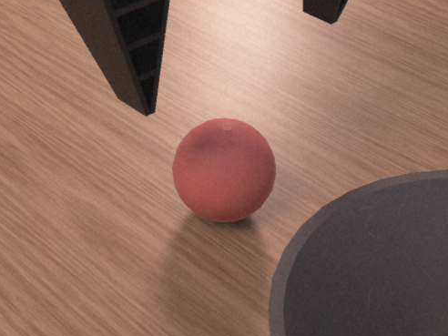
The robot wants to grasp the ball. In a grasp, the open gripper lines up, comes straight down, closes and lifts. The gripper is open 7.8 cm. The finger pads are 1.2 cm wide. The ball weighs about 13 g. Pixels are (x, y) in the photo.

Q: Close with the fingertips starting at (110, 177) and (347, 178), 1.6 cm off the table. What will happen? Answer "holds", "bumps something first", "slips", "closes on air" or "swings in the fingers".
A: holds
